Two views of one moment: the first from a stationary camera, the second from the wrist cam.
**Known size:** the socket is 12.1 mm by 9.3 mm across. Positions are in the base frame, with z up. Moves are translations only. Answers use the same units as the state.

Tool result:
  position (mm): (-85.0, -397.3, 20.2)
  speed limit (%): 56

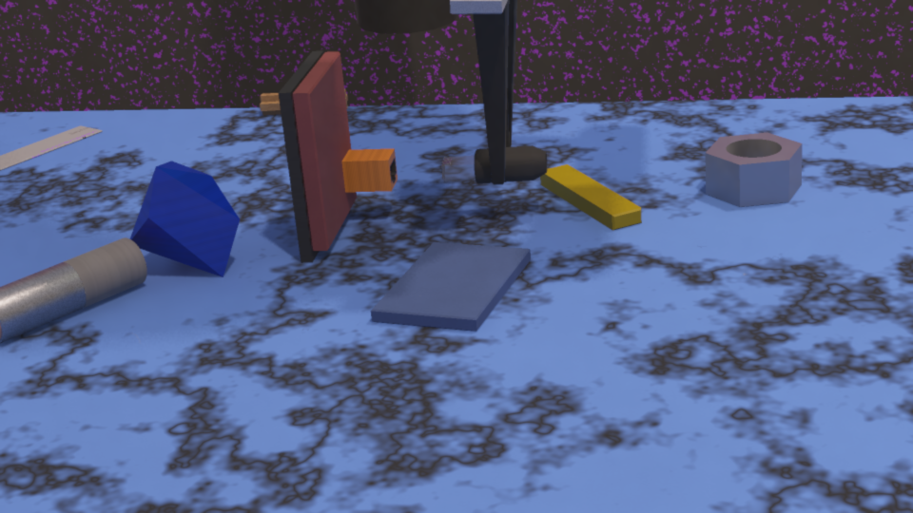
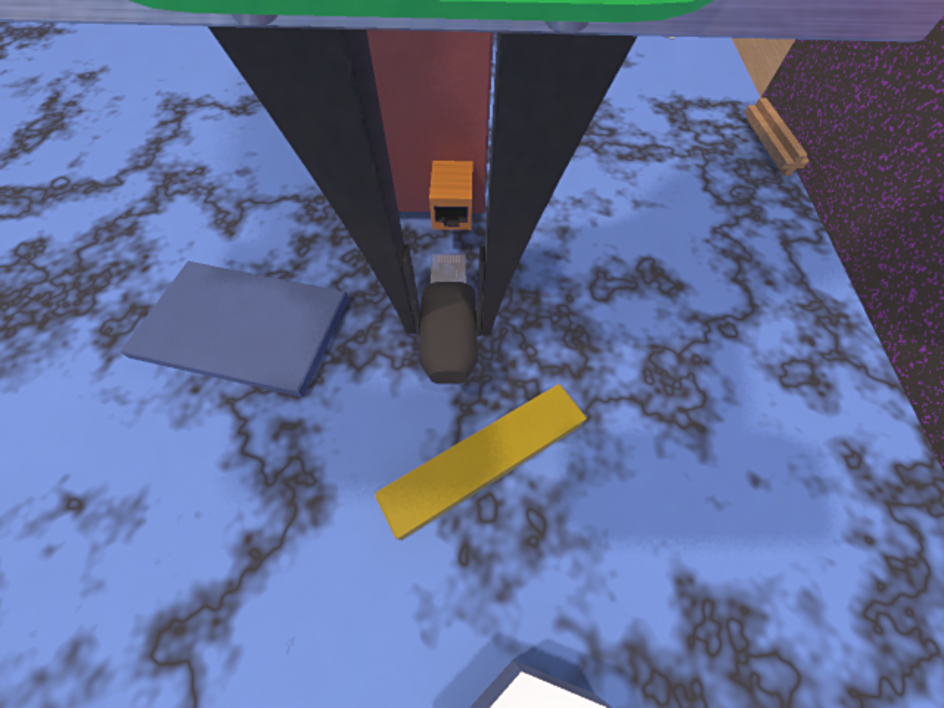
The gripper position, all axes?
(-85.0, -397.3, 20.2)
